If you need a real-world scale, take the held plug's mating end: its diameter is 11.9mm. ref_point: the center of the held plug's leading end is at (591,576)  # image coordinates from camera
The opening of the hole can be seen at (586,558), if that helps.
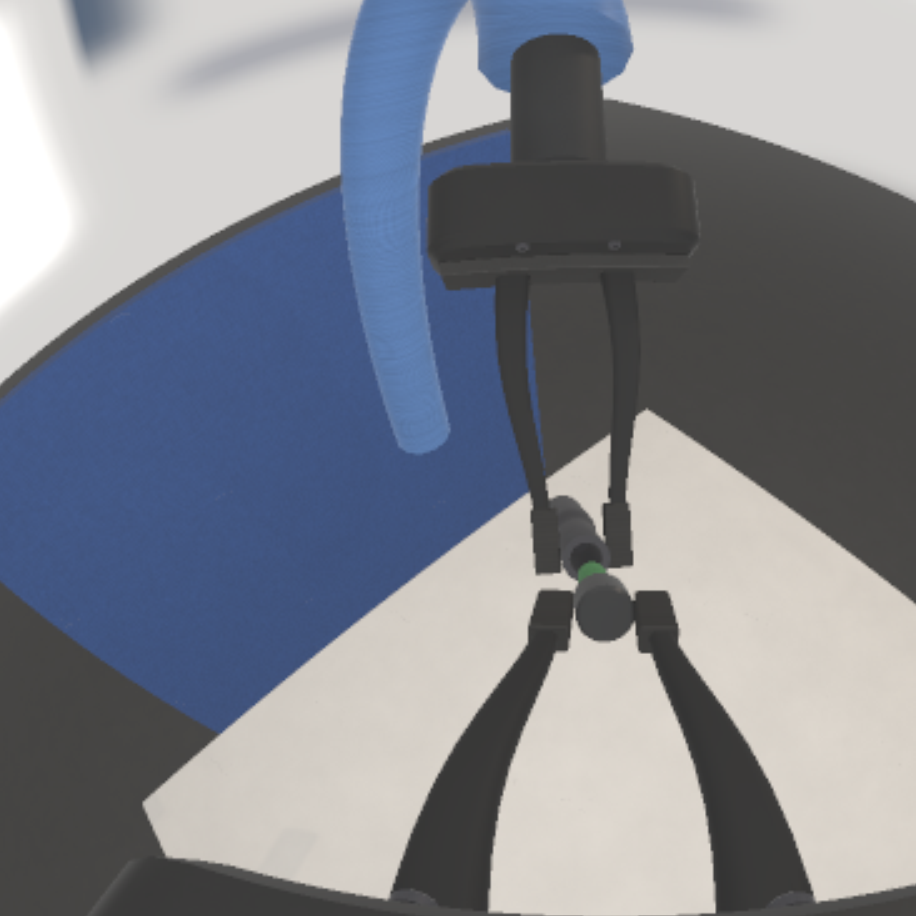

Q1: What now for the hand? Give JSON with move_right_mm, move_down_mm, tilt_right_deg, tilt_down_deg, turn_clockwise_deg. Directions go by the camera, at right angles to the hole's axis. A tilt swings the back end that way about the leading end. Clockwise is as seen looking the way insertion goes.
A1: {"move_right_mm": 0.0, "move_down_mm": -2.4, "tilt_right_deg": 2, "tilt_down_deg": -1, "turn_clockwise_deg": 0}
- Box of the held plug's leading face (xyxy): [577, 562, 606, 590]
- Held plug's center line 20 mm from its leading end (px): (597,592)
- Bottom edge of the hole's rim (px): (586,574)
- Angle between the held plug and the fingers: 8.3°
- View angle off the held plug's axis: 15.6°
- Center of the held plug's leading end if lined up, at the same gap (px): (591,569)
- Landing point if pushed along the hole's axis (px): (586,565)
